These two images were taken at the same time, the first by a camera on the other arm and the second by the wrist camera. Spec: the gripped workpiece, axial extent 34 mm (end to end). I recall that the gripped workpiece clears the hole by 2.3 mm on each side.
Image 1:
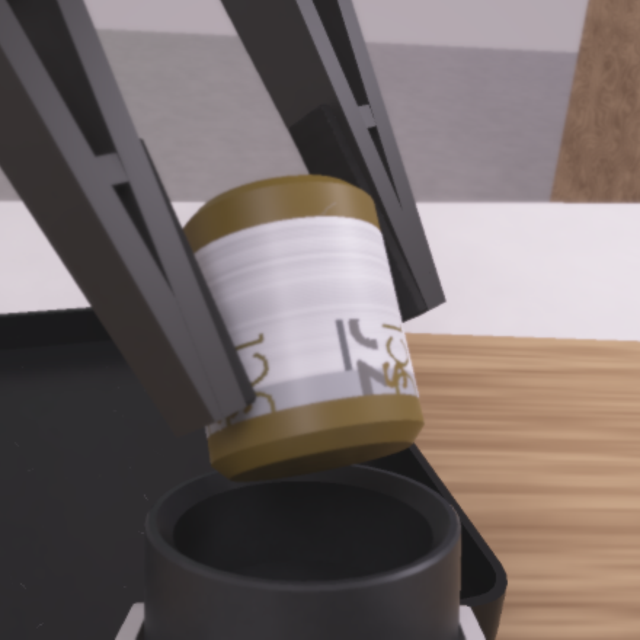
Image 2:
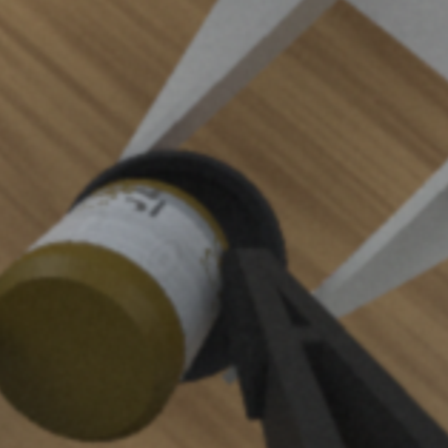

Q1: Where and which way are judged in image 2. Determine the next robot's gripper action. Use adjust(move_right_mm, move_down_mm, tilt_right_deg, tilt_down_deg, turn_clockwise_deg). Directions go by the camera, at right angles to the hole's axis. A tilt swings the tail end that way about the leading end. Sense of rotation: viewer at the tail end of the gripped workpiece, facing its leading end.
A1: adjust(2.0, 1.0, 10, -25, 0)
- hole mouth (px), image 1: (303, 511)
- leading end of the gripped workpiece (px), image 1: (321, 462)
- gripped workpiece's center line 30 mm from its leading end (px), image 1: (280, 236)
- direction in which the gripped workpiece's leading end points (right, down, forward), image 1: [0.18, 0.91, -0.38]
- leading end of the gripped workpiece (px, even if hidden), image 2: (150, 258)
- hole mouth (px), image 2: (168, 266)
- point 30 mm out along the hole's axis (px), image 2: (138, 256)
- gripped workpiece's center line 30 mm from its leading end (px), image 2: (77, 347)
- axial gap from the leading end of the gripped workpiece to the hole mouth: 5.8 mm
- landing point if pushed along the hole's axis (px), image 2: (155, 259)
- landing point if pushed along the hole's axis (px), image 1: (320, 509)
